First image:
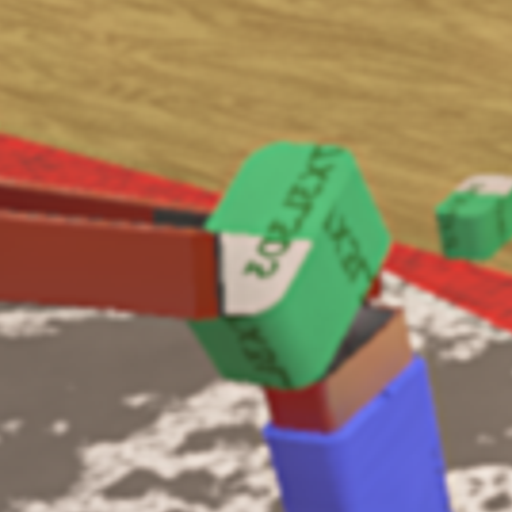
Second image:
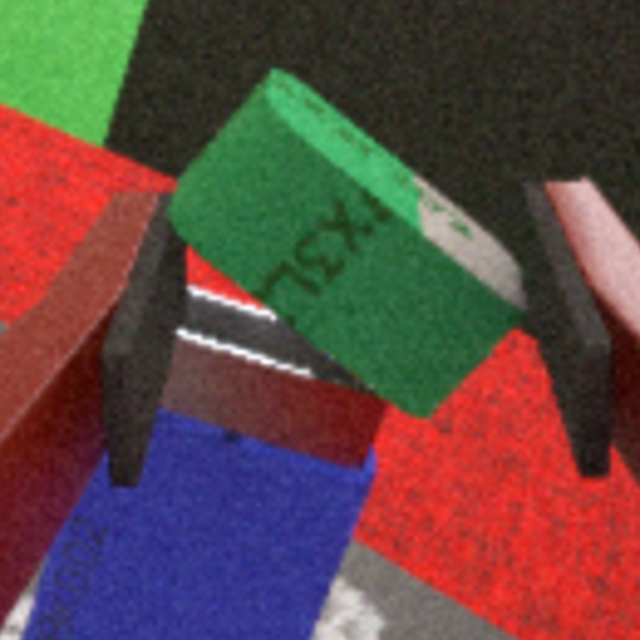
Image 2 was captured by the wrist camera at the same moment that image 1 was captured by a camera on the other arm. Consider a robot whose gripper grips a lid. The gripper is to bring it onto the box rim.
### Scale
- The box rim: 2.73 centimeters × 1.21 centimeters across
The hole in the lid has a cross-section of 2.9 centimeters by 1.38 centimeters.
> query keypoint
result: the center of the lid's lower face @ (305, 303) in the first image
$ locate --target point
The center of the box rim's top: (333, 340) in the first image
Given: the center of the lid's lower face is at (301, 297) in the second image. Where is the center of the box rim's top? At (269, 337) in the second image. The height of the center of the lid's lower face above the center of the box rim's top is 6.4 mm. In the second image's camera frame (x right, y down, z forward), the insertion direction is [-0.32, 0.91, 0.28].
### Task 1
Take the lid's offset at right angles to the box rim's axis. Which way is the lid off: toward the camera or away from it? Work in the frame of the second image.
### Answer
Toward the camera, 2 mm.

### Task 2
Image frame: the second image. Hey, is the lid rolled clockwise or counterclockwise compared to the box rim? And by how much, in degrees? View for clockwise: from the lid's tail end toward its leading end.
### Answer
0.2° counterclockwise

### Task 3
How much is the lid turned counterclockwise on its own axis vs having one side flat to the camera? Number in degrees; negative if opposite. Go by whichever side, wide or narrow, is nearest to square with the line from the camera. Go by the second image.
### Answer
14.0
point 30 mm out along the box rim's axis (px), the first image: (288, 145)
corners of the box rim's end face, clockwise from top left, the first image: (252, 375), (343, 300), (408, 306), (321, 384)
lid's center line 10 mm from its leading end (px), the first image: (279, 254)
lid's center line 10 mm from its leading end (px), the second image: (364, 227)
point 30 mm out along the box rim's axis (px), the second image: (362, 76)
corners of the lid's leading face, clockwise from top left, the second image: (181, 168), (420, 355), (431, 437), (160, 228)
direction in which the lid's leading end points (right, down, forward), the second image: [-0.64, 0.73, 0.24]
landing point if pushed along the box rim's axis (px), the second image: (281, 351)
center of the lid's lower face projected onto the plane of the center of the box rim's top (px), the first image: (315, 342)

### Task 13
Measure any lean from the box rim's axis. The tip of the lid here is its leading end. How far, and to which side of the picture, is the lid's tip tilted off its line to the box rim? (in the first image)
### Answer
12.1° to the right
